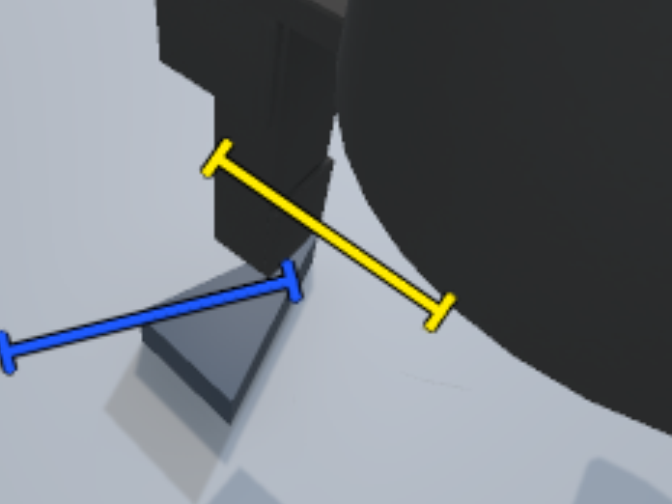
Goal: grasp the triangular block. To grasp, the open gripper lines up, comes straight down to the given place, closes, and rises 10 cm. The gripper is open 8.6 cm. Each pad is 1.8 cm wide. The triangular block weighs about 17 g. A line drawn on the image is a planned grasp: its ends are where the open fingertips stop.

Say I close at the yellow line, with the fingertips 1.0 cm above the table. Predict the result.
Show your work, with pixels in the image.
Open fingertips: [217, 157] and [440, 312]
Way in: clear.
The fingers overlap it by 0.8 cm from their tips.
Width at the pads: 0.1 cm
Once gripped, the pads press on it about 20° from head-on.
Weight: about 17 g
Center of mass: [231, 325], 3.6 cm horizontally from the middle of where it's gripped
The pads can hold that.
Answer: It's held firmly, and lifts cleanly.
